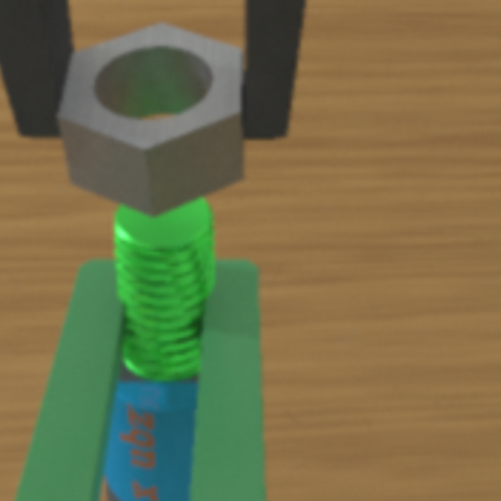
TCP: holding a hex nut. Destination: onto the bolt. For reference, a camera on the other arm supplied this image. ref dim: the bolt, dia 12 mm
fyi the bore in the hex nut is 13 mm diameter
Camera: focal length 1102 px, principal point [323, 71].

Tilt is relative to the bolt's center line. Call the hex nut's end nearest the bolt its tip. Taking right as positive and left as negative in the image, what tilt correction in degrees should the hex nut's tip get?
-3°
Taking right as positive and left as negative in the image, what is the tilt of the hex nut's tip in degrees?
3°
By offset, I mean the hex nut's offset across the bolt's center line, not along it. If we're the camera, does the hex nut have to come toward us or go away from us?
toward us
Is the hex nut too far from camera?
Yes
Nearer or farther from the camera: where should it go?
nearer
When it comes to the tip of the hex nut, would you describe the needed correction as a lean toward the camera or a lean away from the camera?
Toward
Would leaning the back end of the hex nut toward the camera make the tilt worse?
Yes
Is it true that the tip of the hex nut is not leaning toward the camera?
Yes
